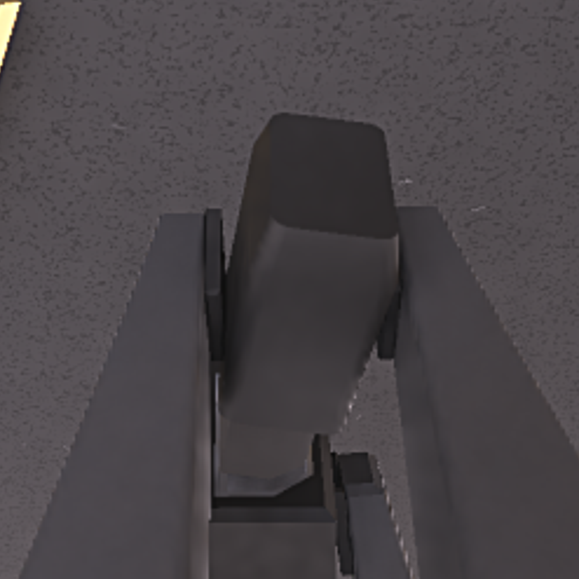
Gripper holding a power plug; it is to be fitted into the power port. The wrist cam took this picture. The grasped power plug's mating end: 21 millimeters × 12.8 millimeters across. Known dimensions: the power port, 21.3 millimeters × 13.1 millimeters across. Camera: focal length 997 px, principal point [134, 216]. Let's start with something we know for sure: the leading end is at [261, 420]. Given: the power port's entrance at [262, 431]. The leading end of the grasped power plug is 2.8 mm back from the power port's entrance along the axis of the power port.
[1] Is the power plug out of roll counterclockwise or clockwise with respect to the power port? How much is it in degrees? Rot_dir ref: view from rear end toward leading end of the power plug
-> clockwise, 1.8°

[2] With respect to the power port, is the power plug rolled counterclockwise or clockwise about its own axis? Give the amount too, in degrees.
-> clockwise, 1.8°

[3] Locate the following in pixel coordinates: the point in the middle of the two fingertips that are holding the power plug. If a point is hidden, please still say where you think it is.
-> [296, 241]

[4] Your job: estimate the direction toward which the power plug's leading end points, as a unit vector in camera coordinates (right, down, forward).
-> [-0.08, 0.74, 0.67]

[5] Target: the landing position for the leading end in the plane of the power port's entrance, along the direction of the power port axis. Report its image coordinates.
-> [262, 431]

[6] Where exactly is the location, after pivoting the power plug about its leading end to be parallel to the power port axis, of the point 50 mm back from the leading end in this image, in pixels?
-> [242, 177]

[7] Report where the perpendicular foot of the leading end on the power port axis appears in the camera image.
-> [261, 420]
